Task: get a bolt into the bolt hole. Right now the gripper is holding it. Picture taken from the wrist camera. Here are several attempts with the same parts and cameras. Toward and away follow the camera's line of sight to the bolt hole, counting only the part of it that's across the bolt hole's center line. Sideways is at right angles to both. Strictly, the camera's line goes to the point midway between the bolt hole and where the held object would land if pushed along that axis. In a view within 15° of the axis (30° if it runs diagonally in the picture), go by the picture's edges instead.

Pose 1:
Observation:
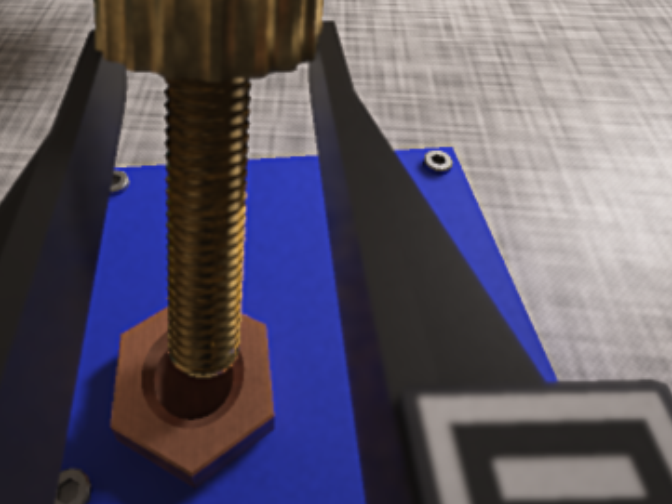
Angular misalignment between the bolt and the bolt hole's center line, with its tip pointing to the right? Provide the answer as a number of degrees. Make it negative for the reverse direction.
-9

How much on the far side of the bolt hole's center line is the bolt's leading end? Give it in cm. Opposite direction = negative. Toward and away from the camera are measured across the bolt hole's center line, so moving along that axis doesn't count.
0.13

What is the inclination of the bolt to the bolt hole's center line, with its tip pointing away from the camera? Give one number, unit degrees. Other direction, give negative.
-18

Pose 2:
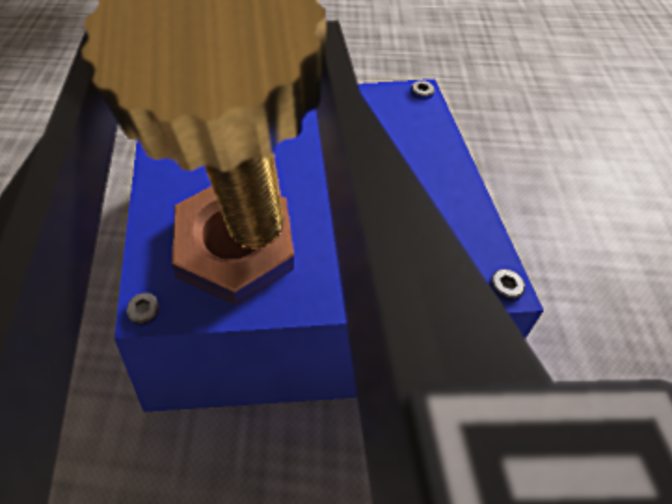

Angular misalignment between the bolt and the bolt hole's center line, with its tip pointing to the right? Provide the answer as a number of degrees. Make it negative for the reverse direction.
5

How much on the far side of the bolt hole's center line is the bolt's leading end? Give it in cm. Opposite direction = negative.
-0.34

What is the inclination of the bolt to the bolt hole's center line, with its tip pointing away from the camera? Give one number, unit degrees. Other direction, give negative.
13

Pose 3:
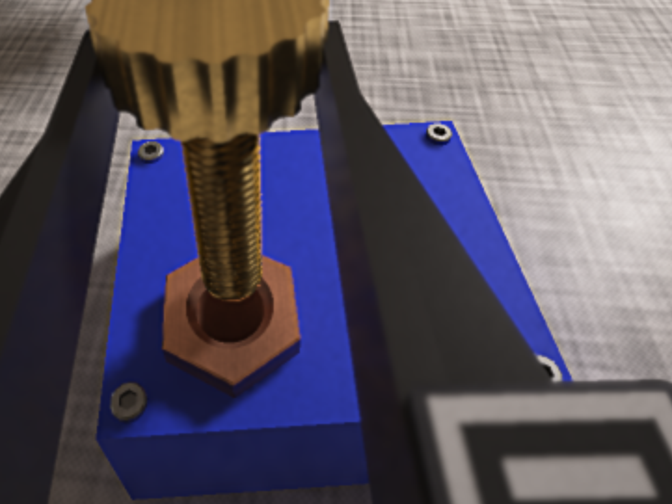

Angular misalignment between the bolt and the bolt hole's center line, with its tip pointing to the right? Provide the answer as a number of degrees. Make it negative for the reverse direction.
0

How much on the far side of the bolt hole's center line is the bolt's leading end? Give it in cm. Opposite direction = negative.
0.30

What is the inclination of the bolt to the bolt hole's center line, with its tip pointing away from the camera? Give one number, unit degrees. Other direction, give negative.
0

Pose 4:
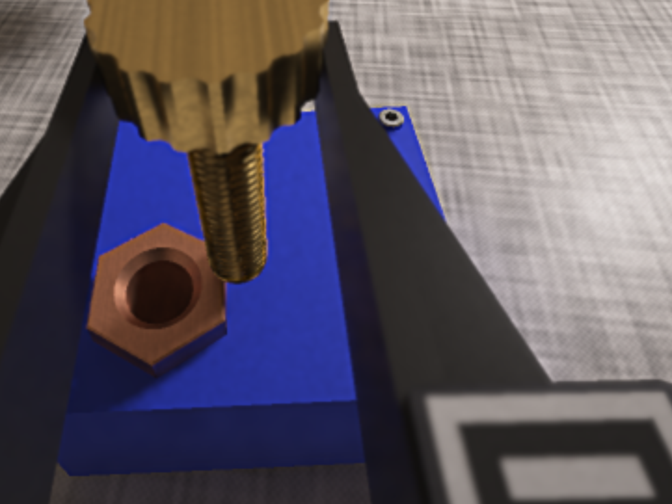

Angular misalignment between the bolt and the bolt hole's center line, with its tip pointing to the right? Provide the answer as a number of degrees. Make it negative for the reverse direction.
2

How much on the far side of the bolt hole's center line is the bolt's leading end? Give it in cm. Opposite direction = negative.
0.13

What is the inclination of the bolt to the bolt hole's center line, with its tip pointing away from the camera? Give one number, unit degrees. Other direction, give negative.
3

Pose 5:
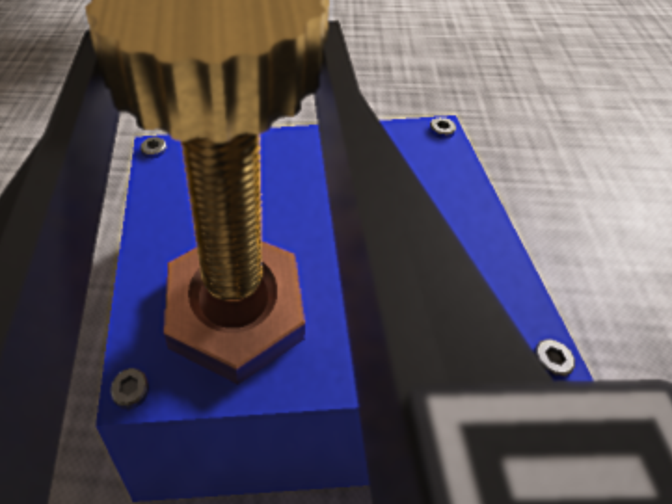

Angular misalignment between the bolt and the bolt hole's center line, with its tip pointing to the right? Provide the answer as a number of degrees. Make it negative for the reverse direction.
0

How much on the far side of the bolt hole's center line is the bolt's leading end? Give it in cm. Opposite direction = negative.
0.21

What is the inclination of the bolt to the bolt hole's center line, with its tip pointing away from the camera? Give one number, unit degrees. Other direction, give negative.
3

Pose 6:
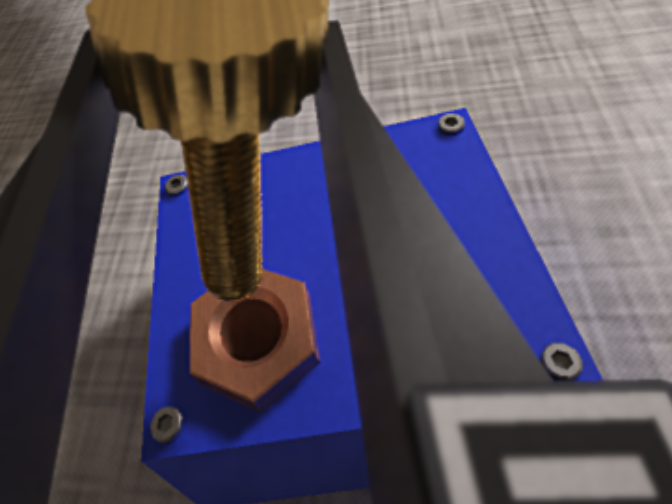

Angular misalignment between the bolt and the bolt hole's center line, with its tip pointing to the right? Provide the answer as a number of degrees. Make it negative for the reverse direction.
-12

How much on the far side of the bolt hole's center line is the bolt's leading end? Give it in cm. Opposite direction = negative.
0.14

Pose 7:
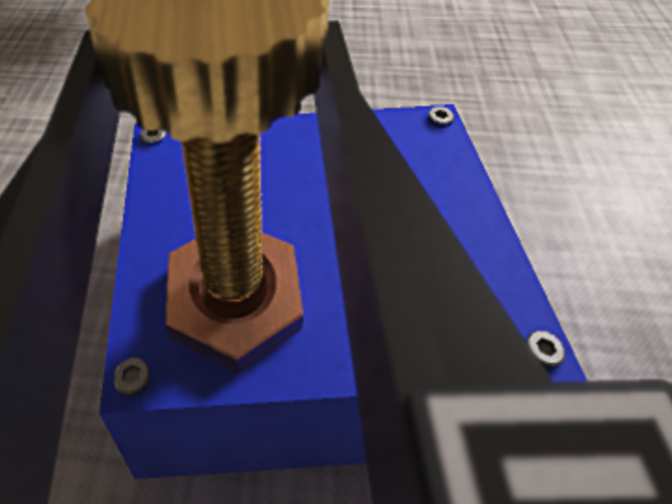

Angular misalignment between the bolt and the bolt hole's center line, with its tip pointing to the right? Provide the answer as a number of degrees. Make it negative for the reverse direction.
0

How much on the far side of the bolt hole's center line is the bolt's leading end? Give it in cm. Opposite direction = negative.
0.00

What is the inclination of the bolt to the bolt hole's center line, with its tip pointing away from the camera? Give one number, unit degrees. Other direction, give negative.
0

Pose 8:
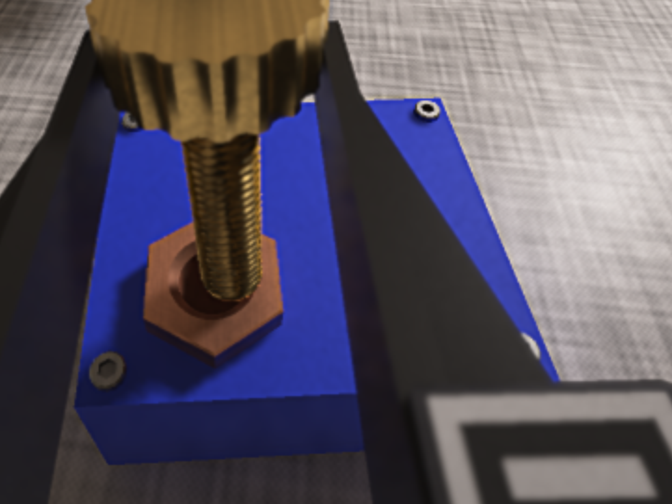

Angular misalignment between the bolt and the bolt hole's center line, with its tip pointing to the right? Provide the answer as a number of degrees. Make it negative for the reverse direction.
2

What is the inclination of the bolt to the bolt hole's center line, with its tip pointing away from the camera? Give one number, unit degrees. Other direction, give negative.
-3
